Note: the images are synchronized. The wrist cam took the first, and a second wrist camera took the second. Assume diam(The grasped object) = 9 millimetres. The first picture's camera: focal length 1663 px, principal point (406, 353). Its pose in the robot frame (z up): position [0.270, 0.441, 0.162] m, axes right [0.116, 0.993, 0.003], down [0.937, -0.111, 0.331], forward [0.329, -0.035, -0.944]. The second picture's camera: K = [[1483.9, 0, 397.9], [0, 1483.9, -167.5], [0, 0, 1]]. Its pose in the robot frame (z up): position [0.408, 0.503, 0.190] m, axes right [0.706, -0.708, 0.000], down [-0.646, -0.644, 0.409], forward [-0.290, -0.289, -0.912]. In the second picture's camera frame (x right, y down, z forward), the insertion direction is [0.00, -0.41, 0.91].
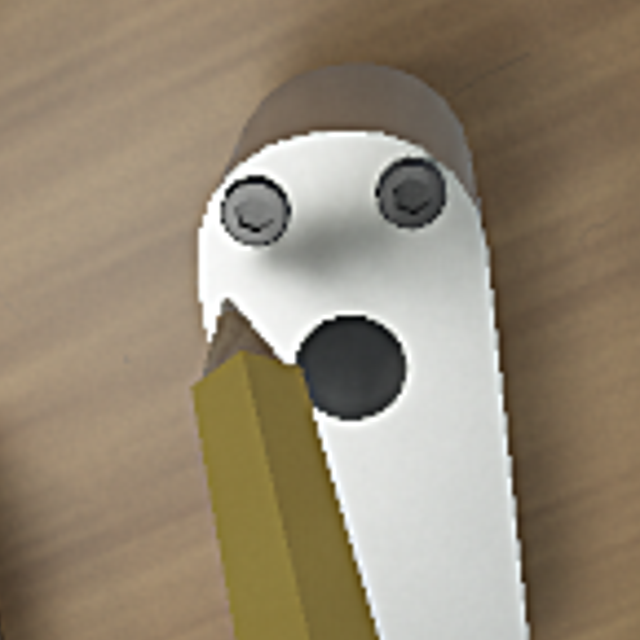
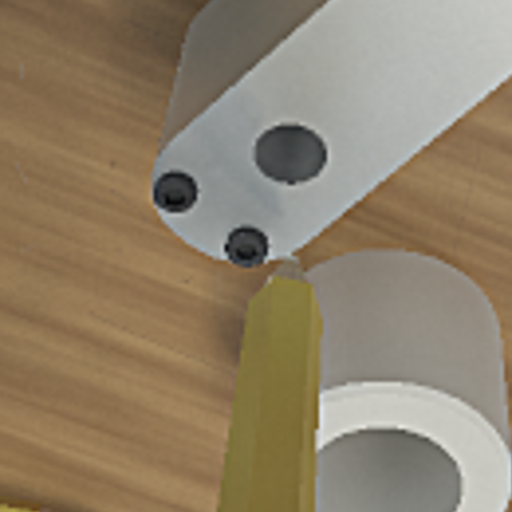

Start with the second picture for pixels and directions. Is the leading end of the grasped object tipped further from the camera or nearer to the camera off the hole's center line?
Further
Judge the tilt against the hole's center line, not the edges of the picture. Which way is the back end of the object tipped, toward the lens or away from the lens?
Toward the lens
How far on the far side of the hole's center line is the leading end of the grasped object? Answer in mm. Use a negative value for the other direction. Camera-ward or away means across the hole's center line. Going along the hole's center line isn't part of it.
11.9
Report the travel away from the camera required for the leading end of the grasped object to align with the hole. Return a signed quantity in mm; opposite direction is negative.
-11.9
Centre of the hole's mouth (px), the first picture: (350, 368)
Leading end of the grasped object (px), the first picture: (227, 302)
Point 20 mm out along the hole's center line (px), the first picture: (342, 462)
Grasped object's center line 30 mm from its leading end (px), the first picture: (279, 527)
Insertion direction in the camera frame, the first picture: [0.00, -0.33, 0.94]
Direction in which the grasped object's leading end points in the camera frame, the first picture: [-0.20, -0.50, 0.84]
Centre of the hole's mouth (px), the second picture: (290, 154)
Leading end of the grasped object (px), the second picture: (290, 256)
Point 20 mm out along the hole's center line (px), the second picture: (278, 258)
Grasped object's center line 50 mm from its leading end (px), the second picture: (269, 478)
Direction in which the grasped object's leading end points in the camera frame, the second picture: [-0.03, -0.14, 0.99]
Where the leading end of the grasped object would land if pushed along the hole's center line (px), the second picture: (293, 229)
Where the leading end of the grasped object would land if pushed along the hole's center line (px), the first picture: (233, 283)
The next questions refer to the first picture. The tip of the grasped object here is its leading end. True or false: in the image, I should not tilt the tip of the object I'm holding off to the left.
True
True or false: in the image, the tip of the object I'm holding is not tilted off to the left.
False
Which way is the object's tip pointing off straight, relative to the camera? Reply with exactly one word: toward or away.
toward
